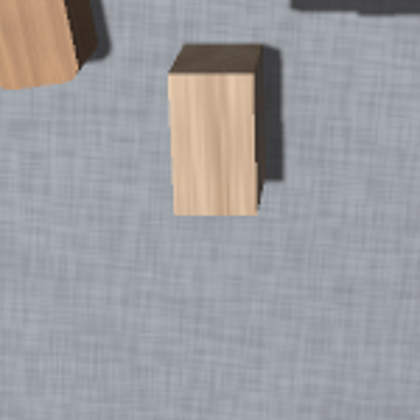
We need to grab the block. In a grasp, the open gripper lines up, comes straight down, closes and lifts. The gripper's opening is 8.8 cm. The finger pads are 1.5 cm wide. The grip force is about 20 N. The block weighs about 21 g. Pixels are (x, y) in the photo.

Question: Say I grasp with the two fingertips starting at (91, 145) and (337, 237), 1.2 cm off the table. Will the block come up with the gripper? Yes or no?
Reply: Yes
